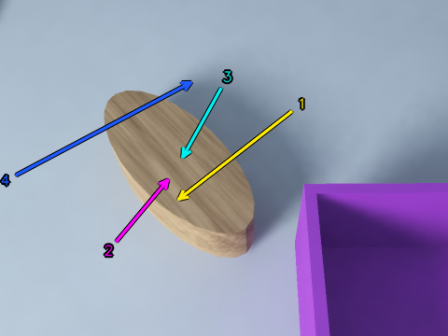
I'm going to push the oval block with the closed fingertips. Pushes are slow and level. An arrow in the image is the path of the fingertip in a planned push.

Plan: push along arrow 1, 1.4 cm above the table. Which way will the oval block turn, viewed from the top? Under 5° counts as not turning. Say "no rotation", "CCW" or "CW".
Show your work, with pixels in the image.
The push goes from (291, 111) to (179, 198).
In the image, it goes mostly left.
The center of mass is at (177, 169).
The push's line passes below the center of mass.
Pushing left, below the center of mass, turns it clockwise.
Answer: CW
